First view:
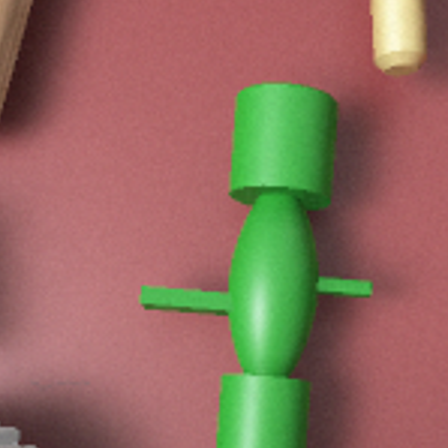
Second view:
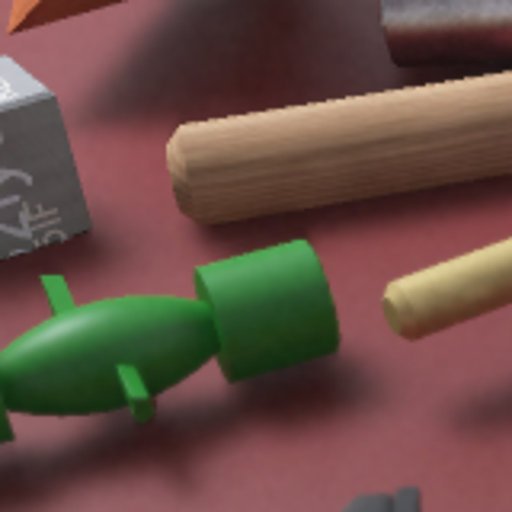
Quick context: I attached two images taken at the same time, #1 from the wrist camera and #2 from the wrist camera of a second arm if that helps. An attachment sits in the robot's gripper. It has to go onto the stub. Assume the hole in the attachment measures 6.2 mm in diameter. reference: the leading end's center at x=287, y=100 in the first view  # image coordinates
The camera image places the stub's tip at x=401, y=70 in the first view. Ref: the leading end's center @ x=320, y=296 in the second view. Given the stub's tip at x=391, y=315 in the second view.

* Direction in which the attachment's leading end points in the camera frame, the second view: [0.90, -0.30, 0.31]
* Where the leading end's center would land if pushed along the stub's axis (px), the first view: x=286, y=83
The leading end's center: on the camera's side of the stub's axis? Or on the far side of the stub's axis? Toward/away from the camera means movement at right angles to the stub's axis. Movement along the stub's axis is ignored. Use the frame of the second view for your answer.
Far side
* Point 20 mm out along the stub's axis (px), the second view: x=187, y=392
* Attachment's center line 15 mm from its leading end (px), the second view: x=170, y=338
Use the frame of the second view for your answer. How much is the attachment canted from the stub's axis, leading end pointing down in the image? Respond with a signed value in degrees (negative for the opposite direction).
4.1
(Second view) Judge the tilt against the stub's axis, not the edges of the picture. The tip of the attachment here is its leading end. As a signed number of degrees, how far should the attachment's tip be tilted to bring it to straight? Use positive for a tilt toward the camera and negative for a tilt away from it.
-6.3°
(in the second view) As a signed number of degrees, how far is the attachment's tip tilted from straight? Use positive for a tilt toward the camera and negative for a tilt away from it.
+6.3°
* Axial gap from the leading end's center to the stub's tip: 1.8 mm
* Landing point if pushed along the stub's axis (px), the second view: x=337, y=289
